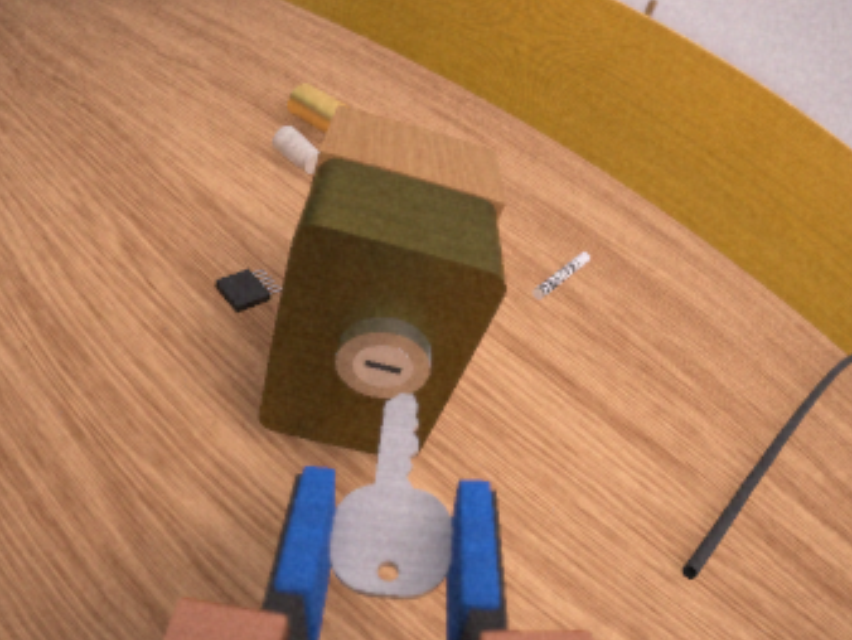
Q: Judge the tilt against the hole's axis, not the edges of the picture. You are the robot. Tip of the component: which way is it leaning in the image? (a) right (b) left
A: a

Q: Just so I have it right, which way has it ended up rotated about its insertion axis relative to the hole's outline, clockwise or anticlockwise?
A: Anticlockwise

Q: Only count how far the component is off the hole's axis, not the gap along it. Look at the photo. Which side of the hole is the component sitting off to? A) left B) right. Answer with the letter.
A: B

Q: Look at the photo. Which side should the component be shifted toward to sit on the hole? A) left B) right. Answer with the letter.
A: A

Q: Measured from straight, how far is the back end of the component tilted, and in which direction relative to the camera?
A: 4°, away from the camera

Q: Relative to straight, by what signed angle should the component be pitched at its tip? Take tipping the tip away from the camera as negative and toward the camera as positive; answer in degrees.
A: -4°

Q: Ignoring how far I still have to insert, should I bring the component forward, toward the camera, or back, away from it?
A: I should bring it back.

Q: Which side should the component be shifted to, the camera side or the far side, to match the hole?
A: The far side, 7.0 mm.

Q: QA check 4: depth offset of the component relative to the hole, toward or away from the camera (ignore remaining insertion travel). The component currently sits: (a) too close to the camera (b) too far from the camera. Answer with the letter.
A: a
